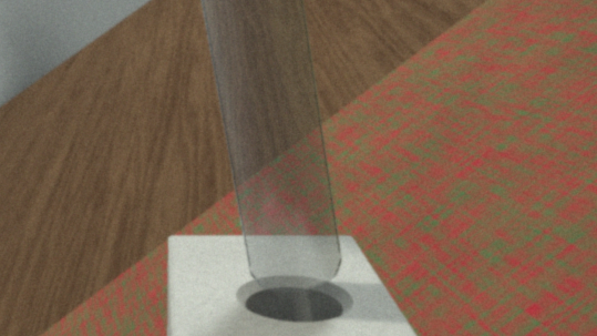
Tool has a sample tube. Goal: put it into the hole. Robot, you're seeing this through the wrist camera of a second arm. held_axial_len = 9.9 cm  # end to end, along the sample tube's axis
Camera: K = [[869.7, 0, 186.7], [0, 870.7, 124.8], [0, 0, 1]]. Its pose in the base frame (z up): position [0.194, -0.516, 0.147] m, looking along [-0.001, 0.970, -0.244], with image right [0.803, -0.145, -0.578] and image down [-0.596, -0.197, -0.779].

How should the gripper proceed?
Swing the sample tube's rear end 10.7° right and 3.8° away from the camera, pivoting on its tip. Then slide it straight in.
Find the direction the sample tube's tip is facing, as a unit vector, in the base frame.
[-0.42, 0.02, -0.91]
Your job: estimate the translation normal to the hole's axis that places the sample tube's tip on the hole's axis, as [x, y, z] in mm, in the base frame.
[-0.1, 0.1, 0.1]
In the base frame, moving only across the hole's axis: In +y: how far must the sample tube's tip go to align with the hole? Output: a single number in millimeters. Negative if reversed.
0
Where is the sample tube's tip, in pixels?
(296, 273)
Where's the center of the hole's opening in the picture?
(294, 297)
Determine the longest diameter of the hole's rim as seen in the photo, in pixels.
98 px
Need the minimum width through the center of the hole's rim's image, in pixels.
38 px
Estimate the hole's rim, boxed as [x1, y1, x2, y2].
[245, 278, 343, 317]
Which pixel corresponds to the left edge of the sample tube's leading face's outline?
(255, 277)
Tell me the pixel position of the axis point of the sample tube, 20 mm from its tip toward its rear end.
(263, 68)
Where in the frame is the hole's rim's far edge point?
(295, 279)
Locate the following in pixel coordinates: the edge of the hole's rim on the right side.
(343, 300)
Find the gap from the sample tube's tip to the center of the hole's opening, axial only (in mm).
2 mm
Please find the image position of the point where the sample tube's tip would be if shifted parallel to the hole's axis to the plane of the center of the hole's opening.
(295, 297)
